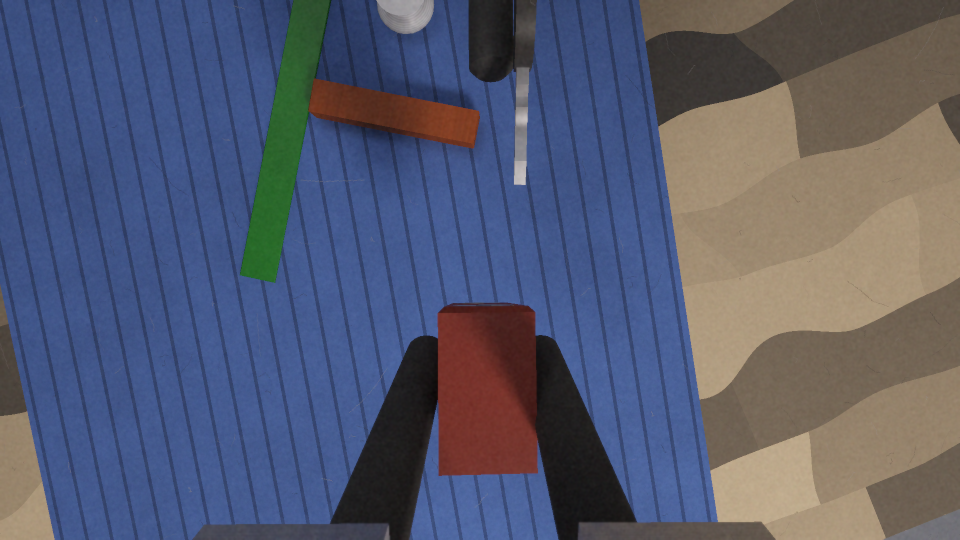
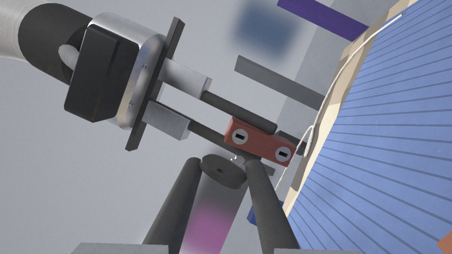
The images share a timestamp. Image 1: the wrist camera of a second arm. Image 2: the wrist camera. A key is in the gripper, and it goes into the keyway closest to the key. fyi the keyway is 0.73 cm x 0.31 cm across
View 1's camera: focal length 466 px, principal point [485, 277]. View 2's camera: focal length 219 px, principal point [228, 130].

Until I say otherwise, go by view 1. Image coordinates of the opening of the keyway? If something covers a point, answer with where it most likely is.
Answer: [483, 305]

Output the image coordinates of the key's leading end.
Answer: [519, 184]

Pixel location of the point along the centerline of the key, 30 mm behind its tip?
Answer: [523, 30]

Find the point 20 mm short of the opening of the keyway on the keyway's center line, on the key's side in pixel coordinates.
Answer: [482, 210]

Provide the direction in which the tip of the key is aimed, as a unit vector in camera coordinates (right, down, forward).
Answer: [0.00, 0.95, 0.30]

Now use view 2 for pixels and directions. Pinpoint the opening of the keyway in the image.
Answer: [240, 136]

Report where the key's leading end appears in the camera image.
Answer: [241, 157]

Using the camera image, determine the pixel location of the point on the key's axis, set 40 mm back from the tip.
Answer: [221, 172]

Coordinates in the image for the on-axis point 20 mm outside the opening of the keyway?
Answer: [241, 143]

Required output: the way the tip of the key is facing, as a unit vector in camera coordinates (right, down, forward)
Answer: [0.31, -0.07, 0.95]

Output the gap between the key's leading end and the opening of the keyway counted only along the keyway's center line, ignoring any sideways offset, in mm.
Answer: 26.2 mm

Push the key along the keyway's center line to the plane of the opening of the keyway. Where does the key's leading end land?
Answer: [239, 147]

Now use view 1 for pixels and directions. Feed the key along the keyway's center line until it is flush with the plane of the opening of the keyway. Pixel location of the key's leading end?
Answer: [521, 304]

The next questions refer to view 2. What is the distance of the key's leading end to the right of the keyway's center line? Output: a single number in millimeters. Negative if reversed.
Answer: -2.4

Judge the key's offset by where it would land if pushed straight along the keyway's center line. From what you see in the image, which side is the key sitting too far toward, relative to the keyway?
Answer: The left

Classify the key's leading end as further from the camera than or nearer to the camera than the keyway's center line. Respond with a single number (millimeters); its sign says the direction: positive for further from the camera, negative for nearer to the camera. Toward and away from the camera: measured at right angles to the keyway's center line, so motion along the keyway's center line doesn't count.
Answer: 8.3

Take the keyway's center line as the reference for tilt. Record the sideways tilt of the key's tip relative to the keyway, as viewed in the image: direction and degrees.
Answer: Right, 16.2°

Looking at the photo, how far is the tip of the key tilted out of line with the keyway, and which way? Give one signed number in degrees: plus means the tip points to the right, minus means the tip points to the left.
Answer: 16.2°

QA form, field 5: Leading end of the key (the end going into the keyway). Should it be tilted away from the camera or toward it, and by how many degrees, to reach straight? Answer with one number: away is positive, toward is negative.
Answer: -11.5°

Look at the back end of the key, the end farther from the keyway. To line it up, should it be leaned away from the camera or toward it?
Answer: Away

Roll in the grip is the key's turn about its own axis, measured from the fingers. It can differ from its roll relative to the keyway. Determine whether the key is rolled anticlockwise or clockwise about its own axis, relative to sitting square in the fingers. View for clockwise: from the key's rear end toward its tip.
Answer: Clockwise
